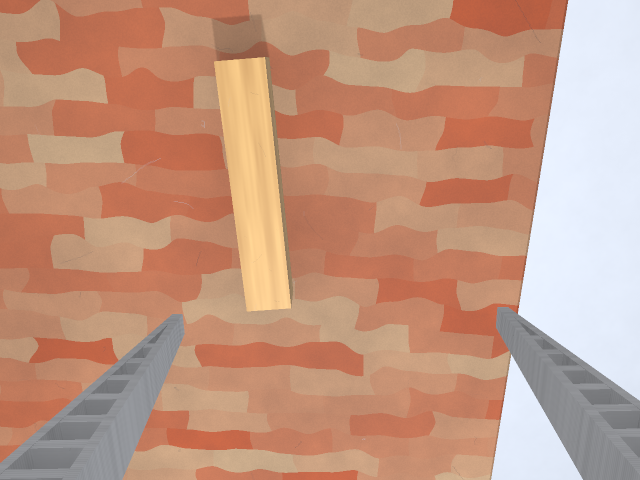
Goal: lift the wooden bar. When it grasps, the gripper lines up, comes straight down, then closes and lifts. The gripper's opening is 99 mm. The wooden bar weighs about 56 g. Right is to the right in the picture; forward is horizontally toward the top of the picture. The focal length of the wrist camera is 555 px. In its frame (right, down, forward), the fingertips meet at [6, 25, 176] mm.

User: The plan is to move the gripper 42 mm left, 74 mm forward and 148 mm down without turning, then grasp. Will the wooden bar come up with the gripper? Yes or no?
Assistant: Yes

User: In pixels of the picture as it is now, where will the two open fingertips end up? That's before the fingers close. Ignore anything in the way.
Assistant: [159, 70] and [345, 65]
